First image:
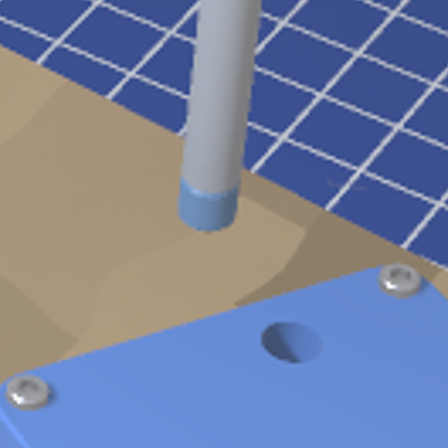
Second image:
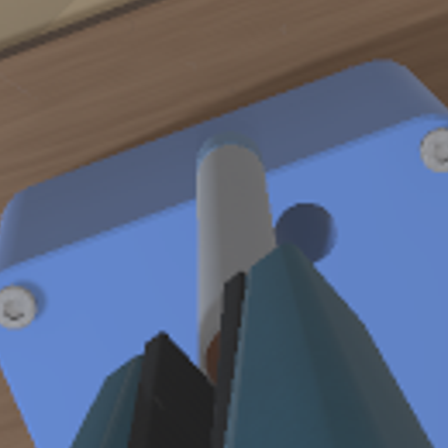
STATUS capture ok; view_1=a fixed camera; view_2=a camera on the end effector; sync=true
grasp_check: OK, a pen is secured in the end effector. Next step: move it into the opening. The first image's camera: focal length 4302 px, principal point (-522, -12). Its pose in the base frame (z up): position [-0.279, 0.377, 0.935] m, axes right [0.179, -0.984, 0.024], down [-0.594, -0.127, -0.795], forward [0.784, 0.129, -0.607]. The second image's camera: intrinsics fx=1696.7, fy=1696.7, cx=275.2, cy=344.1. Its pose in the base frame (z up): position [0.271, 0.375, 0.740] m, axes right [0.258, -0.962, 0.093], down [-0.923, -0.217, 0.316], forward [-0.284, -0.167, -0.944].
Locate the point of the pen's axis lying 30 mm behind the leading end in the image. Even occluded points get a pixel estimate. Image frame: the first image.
(223, 64)
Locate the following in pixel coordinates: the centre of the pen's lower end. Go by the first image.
(206, 216)
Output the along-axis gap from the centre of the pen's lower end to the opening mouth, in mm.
13.6 mm
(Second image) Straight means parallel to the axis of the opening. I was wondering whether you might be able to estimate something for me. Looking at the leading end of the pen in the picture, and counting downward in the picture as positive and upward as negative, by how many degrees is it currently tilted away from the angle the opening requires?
-2°
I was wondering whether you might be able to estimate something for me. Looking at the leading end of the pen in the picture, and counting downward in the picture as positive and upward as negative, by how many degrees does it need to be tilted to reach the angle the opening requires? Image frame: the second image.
+2°
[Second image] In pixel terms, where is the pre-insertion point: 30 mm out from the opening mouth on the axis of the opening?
(331, 293)
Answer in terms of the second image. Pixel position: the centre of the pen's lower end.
(229, 161)
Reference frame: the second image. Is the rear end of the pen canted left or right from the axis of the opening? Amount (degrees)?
Left, 3°
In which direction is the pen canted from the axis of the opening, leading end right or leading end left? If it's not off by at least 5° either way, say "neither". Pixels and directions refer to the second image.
neither
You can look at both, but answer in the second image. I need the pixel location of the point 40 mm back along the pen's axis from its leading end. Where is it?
(236, 248)
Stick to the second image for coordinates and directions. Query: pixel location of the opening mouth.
(305, 233)
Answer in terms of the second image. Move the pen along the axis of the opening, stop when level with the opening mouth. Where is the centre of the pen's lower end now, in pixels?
(223, 141)
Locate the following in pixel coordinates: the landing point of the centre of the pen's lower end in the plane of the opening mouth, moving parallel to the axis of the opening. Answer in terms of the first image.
(195, 284)
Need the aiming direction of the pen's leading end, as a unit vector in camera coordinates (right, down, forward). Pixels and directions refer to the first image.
[0.02, 0.78, 0.63]
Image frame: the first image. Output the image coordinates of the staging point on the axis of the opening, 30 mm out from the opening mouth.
(320, 188)
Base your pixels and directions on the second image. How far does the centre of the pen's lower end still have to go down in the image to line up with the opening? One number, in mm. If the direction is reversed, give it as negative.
+13.8
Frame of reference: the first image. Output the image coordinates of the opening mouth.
(291, 342)
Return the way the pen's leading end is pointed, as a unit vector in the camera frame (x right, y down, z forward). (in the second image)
[-0.05, -0.34, 0.94]
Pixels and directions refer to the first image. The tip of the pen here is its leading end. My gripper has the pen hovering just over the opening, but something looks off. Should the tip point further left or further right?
Further left.
